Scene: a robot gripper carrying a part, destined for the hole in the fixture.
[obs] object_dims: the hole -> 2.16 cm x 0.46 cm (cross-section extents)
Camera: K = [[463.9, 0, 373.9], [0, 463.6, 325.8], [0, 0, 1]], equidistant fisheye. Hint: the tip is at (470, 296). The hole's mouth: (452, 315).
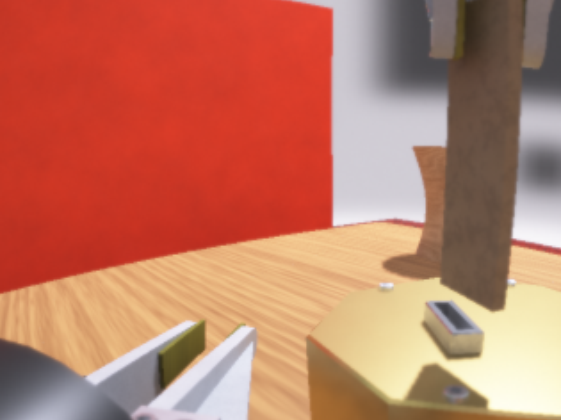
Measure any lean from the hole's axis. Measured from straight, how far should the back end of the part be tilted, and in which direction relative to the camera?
2.3°, away from the camera
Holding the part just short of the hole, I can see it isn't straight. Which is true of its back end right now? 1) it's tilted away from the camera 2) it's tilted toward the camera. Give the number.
2
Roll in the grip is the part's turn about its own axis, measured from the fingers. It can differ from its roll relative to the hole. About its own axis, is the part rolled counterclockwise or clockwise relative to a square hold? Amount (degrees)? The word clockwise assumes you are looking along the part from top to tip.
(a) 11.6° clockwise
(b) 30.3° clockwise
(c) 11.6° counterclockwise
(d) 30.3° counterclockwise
d
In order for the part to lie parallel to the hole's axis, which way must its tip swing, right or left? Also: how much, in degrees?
0.7° right
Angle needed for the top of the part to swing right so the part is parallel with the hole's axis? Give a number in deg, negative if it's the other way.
-0.7
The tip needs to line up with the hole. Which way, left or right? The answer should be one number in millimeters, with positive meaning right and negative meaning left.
-4.1
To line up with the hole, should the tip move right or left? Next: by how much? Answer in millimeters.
4.1 mm left
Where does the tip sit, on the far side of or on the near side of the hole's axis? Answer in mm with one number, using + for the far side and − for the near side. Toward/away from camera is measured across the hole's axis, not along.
-15.5
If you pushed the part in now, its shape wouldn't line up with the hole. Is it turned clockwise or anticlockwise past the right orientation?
It's turned anticlockwise past it.
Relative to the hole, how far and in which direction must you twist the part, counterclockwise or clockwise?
Twist it 15.8° clockwise.
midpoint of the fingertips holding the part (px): (484, 61)
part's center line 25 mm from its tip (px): (478, 187)
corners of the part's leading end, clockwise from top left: (440, 284), (452, 282), (504, 310), (491, 312)
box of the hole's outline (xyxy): [433, 302, 474, 330]
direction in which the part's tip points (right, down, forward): [-0.01, 0.92, 0.40]
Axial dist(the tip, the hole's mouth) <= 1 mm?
no
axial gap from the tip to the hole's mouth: 10.3 mm
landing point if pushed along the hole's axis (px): (467, 337)
